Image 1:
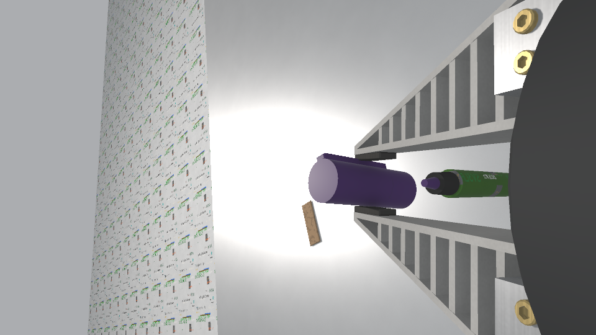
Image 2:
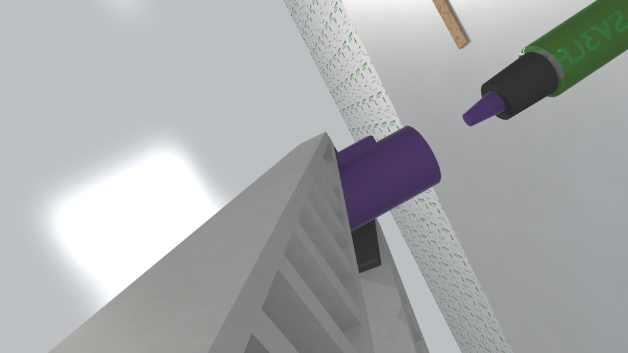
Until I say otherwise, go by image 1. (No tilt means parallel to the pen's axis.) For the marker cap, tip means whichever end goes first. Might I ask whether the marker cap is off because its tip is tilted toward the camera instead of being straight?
Yes

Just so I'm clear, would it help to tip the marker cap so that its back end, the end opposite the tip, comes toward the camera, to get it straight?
Yes

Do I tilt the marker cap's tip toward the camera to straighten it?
No.

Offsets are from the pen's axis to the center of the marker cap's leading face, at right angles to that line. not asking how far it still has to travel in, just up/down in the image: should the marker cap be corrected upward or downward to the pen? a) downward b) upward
b

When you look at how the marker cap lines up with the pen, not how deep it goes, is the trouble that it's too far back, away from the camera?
Yes

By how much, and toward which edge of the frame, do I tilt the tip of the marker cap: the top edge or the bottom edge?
4° toward the top edge

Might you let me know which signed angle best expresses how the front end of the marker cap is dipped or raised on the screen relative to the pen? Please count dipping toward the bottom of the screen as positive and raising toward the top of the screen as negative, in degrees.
+4°
